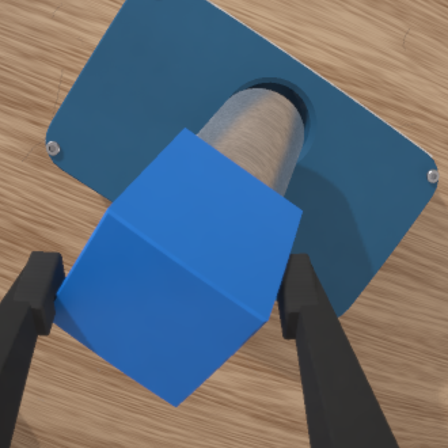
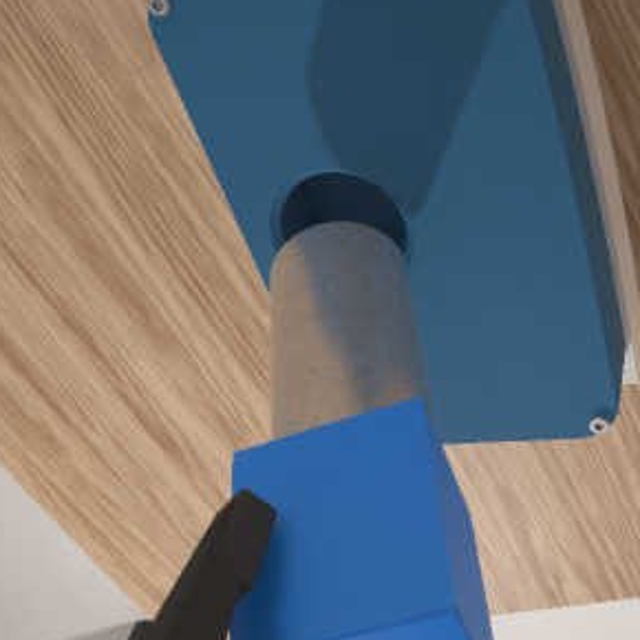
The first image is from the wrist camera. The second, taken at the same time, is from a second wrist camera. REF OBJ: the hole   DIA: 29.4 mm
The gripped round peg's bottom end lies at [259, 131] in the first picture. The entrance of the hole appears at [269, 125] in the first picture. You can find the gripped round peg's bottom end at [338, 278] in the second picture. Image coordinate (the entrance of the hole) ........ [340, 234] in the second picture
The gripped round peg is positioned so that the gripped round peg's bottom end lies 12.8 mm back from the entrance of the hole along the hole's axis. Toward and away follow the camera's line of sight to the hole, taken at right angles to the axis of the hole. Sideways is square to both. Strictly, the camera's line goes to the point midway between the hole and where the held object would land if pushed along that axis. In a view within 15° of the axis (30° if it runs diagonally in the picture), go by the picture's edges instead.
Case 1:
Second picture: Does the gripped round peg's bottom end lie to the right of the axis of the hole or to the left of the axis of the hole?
right
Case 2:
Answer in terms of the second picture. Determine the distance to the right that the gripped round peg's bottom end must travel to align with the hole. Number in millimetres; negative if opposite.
-4.4
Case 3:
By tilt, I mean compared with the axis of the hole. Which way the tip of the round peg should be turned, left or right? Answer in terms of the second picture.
It should be turned to the right.
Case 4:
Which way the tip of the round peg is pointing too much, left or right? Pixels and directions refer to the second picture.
It points too much to the left.
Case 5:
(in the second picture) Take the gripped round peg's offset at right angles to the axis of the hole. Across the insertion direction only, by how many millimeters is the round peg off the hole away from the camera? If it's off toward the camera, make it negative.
+1.1 mm
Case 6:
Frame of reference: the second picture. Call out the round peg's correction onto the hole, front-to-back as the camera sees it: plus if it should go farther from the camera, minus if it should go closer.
-1.1 mm
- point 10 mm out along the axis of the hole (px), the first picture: [272, 130]
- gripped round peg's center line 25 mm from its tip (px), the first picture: [241, 162]
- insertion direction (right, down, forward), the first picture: [0.00, -0.18, 0.98]
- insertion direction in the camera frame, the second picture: [0.26, -0.75, 0.61]
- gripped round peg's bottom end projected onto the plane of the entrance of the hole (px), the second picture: [355, 247]
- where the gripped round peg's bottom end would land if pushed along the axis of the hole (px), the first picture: [255, 125]
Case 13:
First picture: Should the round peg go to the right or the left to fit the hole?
It should go to the right.
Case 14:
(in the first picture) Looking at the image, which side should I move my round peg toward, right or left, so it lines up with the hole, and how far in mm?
Right, 4.5 mm
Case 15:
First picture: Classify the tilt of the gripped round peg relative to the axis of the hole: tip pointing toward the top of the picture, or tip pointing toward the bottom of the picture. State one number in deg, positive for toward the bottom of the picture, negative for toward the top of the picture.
-10
